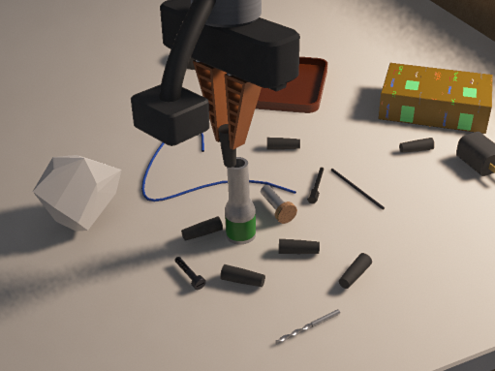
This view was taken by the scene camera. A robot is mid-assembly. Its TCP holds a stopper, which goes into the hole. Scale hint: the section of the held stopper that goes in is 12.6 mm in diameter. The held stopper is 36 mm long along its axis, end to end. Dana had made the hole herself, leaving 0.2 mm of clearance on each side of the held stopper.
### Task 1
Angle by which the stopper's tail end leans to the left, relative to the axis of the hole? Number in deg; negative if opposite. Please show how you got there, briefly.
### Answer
Bottom at [230, 163]
30 mm back along its center line: [227, 134]
If it were straight, that would be at [228, 133]
The difference has a component of 1.0 px to the left
At about 1.25 px/mm, that's 1.0 / 1.25 = 0.8 mm
Its tail end leans asin(0.8 / 30) = 2° that way, so its bottom points to the right
Final answer: 2

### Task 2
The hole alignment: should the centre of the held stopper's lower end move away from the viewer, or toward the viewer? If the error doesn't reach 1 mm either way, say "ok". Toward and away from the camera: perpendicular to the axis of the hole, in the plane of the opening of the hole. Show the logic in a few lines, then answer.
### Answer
Bottom at [230, 163], hole at [237, 163]
Gap along the axis ≈ 3.6 mm
Pushed straight in, it lands at [230, 167]
Its miss has a component of 3.6 px toward the viewer
Scale that way ≈ 0.69 px/mm
Offset = 3.6 / 0.69 = 5.2 mm
Final answer: Away

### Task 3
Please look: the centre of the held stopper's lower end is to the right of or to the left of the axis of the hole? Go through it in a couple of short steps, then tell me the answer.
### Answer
Bottom at [230, 163], hole at [237, 163]
Gap along the axis ≈ 3.6 mm
Pushed straight in, it lands at [230, 167]
Its miss has a component of 7.4 px to the left
Scale that way ≈ 1.19 px/mm
Offset = 7.4 / 1.19 = 6.2 mm
Final answer: Left

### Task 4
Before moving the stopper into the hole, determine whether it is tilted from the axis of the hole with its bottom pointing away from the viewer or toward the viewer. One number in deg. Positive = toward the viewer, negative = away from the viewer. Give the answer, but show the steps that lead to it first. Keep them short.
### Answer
Bottom at [230, 163]
30 mm back along its center line: [227, 134]
If it were straight, that would be at [228, 133]
The difference has a component of 1.4 px toward the viewer
At about 0.67 px/mm, that's 1.4 / 0.67 = 2.1 mm
Its tail end leans asin(2.1 / 30) = 4° that way, so its bottom points away from the viewer
Final answer: -4

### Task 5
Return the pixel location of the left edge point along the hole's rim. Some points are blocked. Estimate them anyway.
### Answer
[229, 163]

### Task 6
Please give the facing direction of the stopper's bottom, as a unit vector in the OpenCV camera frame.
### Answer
[0.01, 0.74, 0.67]

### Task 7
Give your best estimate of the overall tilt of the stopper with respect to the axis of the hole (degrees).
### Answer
4
